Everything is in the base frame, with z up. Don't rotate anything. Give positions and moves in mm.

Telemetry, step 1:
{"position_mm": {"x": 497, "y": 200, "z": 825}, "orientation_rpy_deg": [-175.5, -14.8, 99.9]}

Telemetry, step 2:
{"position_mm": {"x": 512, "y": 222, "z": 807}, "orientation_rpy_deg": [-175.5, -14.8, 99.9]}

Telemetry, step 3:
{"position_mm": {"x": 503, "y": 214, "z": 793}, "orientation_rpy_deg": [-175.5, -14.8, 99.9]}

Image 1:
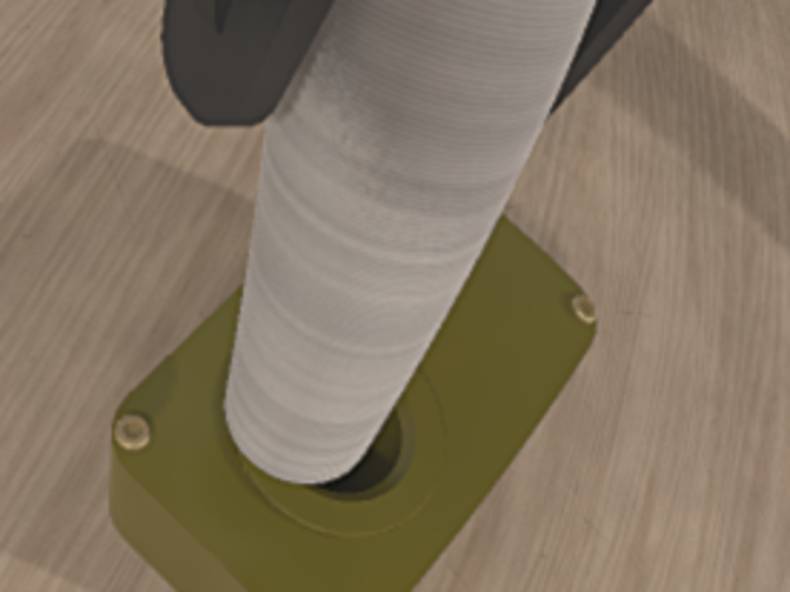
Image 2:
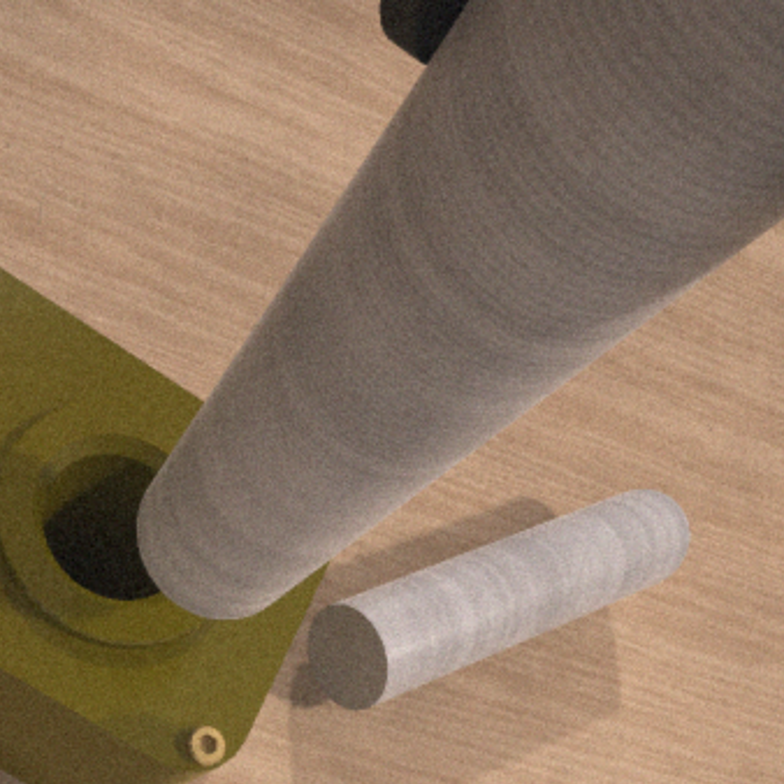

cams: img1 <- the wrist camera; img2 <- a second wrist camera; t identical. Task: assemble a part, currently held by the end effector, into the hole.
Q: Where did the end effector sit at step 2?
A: {"x": 512, "y": 222, "z": 807}
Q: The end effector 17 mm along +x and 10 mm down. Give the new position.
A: {"x": 520, "y": 214, "z": 783}
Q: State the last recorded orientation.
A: [-175.5, -14.8, 99.9]
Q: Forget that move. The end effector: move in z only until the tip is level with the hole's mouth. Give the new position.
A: {"x": 503, "y": 214, "z": 778}
